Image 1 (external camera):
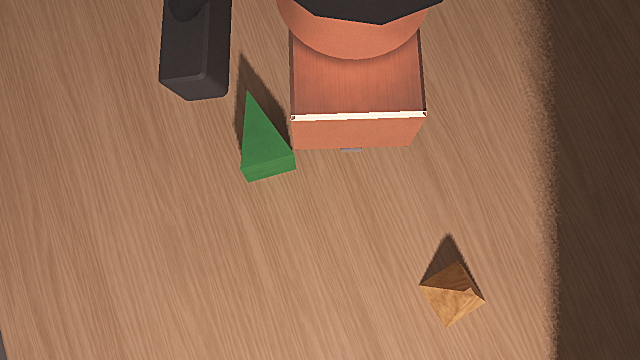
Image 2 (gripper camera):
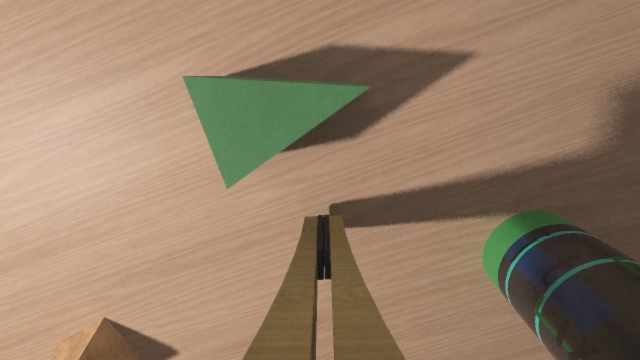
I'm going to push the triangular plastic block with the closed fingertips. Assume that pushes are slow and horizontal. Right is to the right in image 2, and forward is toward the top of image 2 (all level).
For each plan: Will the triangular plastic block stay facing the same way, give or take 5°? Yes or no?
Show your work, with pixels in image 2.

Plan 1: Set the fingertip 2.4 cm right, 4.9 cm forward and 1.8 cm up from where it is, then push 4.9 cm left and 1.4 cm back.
Center of mass: [269, 112]
Path: [396, 119] to [254, 160]
Looking along the push, its line passes 1.4 cm left of the center of mass.
Pushing on the left turns it clockwise.
Answer: No
